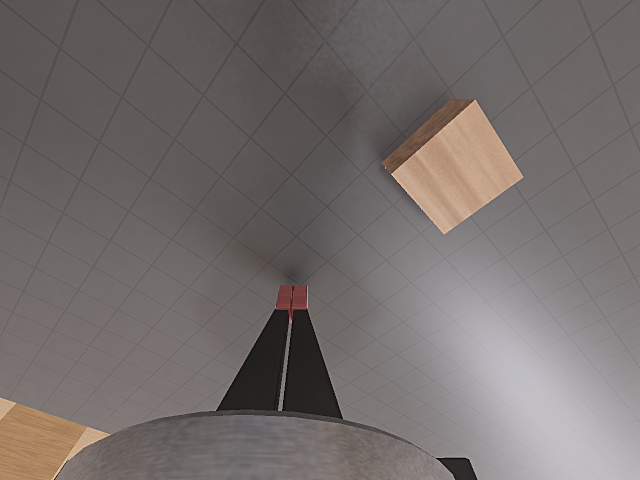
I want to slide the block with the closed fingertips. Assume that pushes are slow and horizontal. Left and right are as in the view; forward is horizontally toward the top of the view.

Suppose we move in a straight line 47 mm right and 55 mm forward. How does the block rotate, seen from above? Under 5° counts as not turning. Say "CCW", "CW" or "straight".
CW

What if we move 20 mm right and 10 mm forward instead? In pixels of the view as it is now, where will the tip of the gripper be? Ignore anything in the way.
(338, 275)

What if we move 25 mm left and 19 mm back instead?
(245, 321)
